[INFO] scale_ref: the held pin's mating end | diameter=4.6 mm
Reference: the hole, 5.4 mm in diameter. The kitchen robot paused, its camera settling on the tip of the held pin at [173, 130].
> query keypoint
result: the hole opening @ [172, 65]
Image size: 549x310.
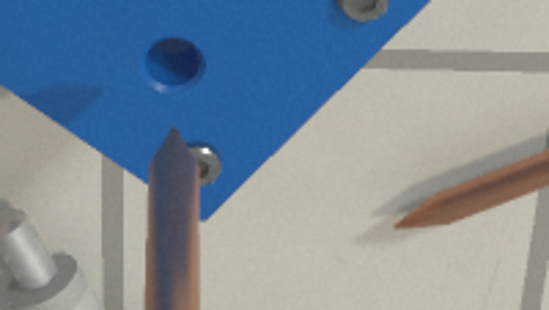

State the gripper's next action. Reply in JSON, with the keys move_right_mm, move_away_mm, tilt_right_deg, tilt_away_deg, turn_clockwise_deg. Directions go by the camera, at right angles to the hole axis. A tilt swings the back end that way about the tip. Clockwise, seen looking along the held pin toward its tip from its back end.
{"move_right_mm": -0.2, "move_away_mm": 0.1, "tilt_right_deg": 0, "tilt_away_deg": 0, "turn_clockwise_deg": 0}
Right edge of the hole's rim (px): [199, 65]
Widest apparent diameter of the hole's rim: 55 px
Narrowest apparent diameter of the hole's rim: 47 px
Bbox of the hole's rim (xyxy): [145, 41, 199, 88]
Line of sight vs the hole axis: 30.0°
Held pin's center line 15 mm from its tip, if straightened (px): [173, 222]
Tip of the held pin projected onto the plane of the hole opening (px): [174, 64]
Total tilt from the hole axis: 0.1°
